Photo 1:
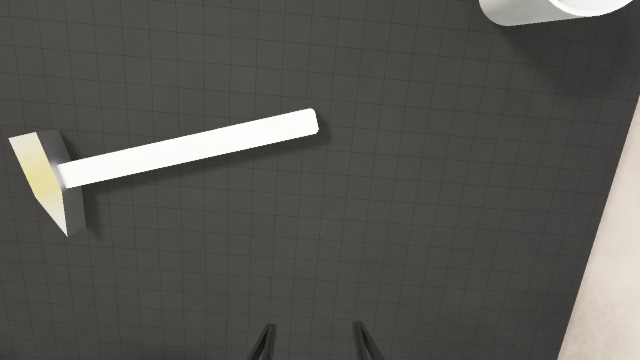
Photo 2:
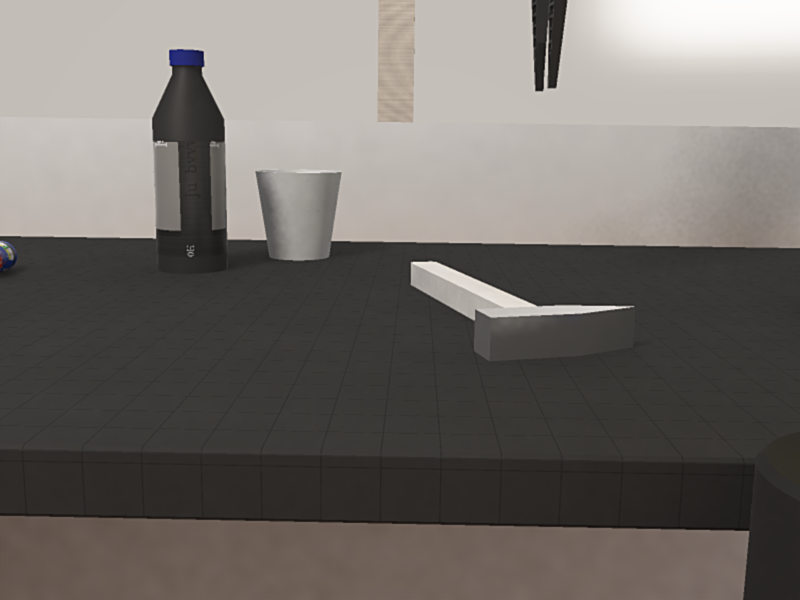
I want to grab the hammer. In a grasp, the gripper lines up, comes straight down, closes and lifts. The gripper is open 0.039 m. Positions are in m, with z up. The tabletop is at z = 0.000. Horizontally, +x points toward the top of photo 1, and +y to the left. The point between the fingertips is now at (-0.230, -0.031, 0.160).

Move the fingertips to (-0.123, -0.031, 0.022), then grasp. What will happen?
The fingers miss it, and close on air.

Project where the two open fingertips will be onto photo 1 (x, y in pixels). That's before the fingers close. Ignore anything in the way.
(290, 109) and (335, 109)

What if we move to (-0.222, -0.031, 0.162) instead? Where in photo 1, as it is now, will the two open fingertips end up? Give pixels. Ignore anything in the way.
(275, 316) and (353, 314)

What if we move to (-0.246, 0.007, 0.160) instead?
(204, 356) and (279, 354)

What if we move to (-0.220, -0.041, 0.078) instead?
(301, 241) and (353, 241)

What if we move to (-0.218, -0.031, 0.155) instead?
(277, 301) and (351, 300)
